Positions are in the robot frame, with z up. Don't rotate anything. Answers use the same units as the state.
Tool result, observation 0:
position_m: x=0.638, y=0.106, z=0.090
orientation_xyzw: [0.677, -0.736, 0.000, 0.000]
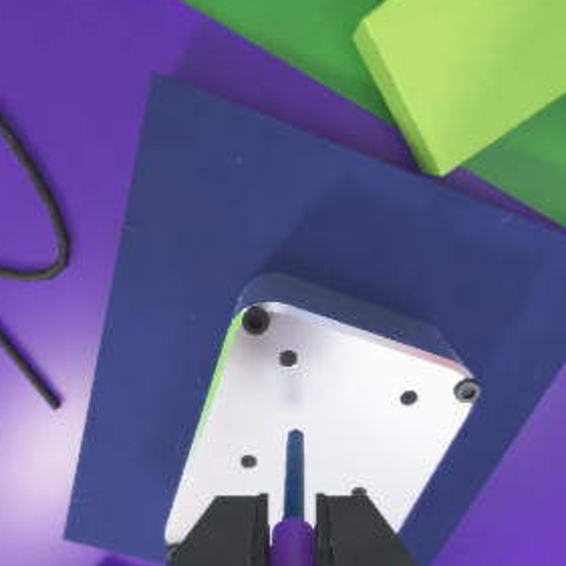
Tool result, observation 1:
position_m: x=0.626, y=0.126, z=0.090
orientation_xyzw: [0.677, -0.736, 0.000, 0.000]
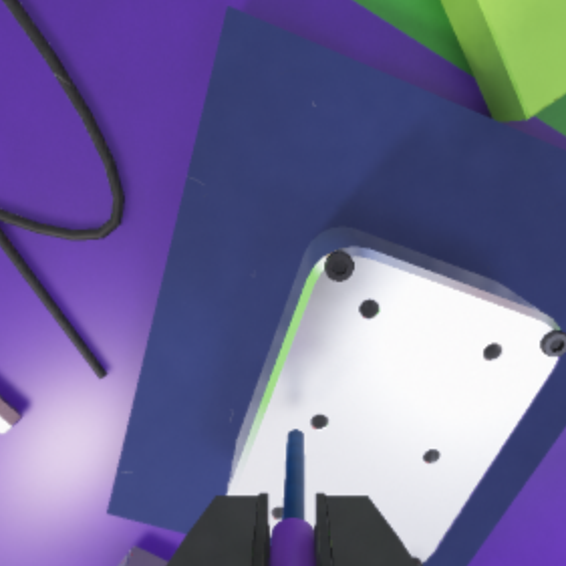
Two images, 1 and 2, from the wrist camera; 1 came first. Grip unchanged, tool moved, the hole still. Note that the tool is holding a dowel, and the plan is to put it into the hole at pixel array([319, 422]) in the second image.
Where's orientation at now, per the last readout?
[0.677, -0.736, 0.000, 0.000]

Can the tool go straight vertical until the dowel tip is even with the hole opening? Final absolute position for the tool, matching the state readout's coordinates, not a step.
x=0.626, y=0.126, z=0.081

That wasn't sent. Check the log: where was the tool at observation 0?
x=0.638, y=0.106, z=0.090

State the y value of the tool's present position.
0.126

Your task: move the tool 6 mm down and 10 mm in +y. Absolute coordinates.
x=0.626, y=0.136, z=0.084
